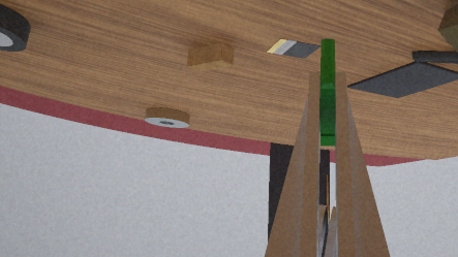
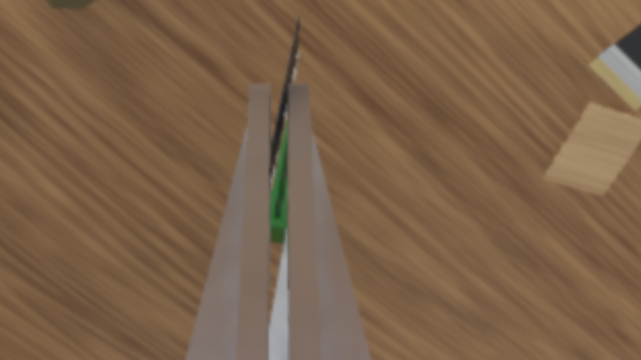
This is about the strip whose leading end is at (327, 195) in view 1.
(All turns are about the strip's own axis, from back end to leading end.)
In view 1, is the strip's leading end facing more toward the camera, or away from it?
Toward
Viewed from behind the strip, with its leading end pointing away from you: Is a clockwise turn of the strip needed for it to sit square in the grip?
No
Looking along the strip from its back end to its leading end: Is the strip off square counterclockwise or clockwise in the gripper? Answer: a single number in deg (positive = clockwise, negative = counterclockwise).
11
